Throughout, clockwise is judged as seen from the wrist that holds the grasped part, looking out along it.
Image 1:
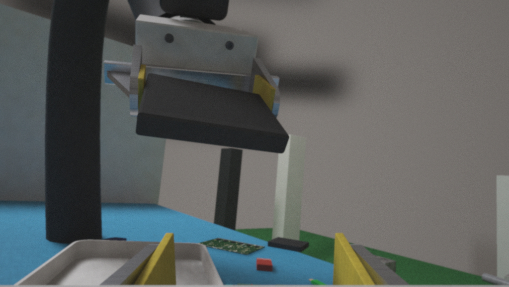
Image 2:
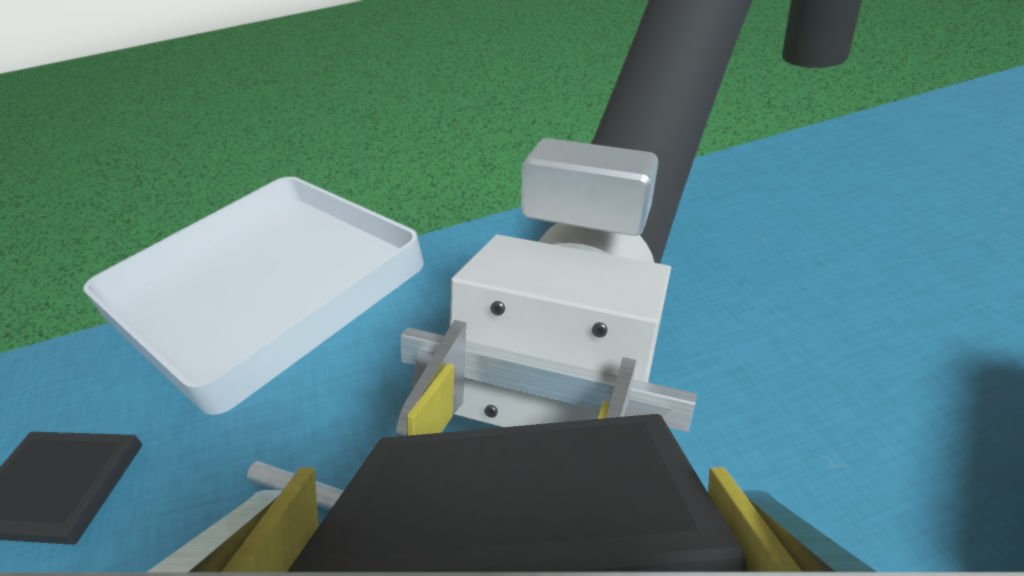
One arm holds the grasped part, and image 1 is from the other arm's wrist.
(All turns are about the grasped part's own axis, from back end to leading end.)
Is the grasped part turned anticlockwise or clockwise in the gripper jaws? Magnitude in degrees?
6° anticlockwise
